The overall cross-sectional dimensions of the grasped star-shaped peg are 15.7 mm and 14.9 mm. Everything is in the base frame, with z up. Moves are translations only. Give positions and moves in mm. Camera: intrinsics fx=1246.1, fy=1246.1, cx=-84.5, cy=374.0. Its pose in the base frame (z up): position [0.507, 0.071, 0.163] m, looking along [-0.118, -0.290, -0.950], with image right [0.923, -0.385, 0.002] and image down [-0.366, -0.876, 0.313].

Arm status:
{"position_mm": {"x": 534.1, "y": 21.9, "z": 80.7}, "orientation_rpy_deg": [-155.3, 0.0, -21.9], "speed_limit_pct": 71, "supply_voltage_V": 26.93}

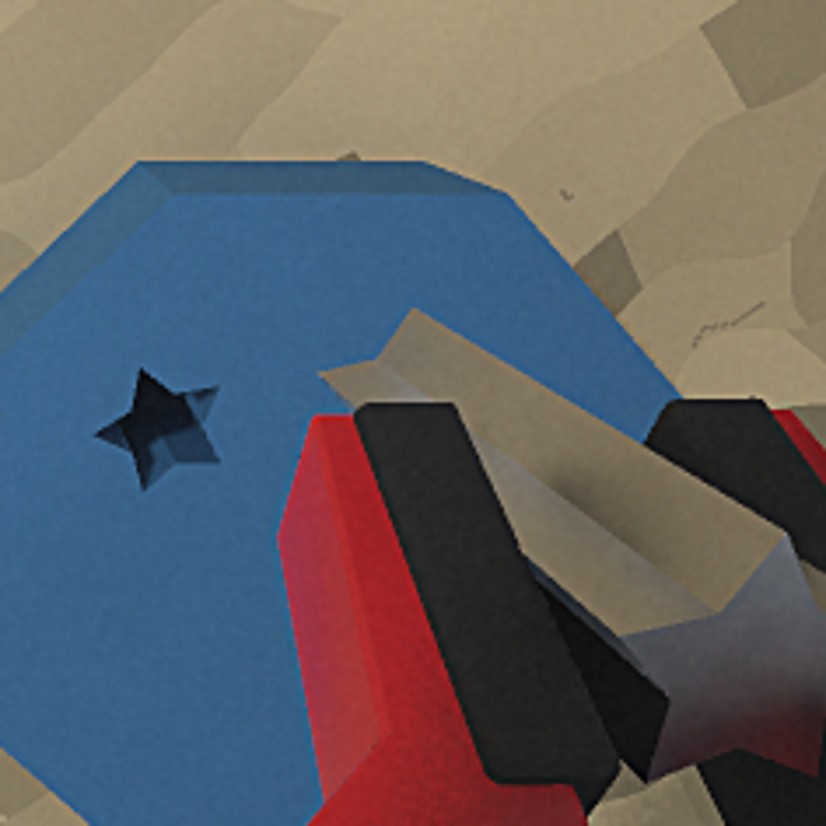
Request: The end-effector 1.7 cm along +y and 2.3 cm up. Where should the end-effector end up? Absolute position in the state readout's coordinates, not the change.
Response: {"x": 534.1, "y": 38.9, "z": 103.7}
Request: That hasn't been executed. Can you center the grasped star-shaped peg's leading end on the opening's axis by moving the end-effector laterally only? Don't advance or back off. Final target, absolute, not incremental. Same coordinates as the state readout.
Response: {"x": 515.8, "y": 11.4, "z": 80.7}
